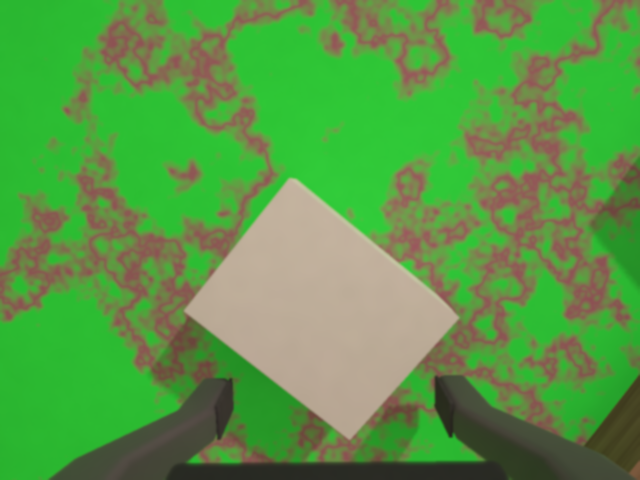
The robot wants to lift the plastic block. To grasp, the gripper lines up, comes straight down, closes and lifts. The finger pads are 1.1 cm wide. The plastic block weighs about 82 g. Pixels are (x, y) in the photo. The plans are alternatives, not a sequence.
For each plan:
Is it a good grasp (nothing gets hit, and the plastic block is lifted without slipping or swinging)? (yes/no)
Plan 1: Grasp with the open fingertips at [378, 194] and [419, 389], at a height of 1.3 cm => no
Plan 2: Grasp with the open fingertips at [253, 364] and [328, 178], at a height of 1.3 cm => yes
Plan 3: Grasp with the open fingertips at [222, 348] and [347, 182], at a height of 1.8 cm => yes
